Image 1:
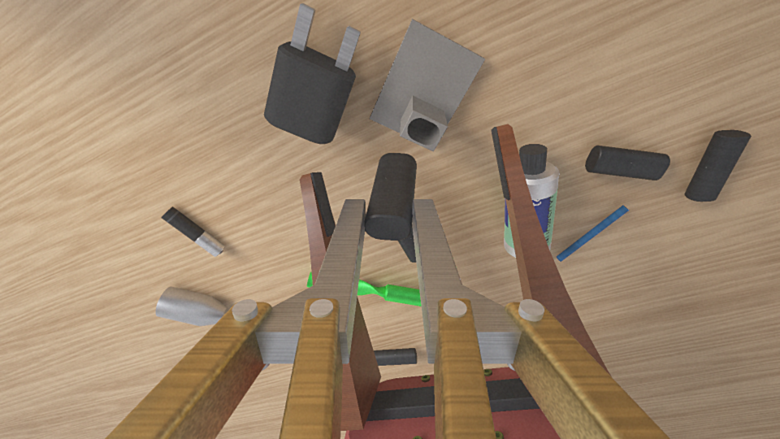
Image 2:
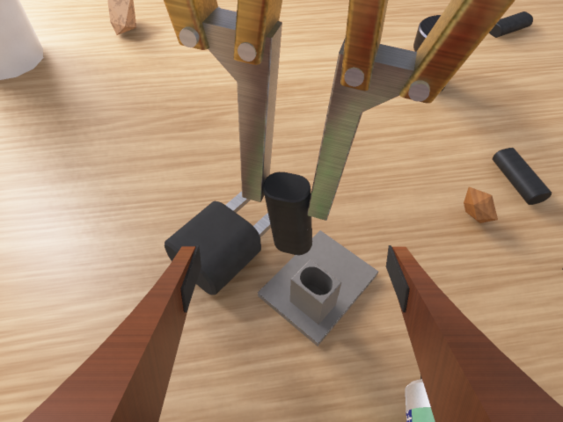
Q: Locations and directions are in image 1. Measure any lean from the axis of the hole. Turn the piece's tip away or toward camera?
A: away
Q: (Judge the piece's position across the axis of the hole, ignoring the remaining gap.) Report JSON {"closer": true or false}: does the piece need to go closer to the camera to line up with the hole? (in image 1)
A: {"closer": true}
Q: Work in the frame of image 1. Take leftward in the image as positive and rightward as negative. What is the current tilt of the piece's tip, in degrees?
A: -3°
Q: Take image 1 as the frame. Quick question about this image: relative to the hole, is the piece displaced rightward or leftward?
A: It's displaced leftward.
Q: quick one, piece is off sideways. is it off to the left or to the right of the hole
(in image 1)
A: to the left
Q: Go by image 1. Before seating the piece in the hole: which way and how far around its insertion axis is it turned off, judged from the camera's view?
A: counterclockwise 25°
